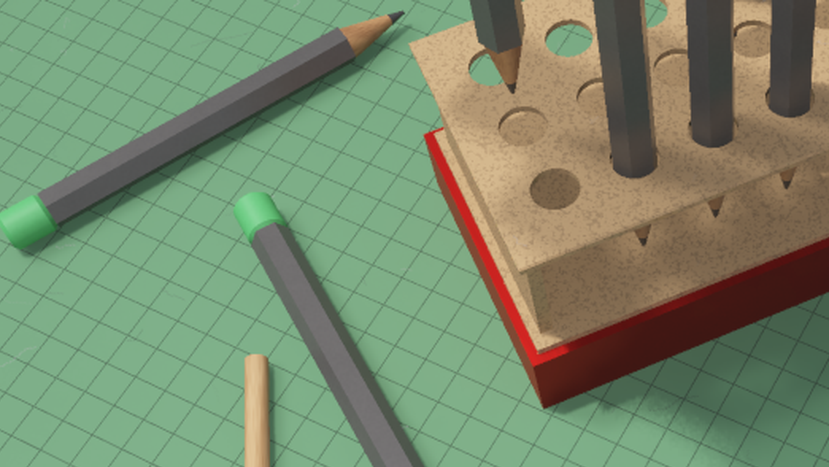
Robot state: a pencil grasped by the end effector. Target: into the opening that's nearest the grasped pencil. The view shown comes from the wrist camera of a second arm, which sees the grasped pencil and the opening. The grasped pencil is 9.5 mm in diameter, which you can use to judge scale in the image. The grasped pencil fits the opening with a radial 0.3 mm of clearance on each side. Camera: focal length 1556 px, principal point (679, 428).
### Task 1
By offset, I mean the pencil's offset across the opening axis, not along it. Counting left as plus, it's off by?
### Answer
0.7 mm
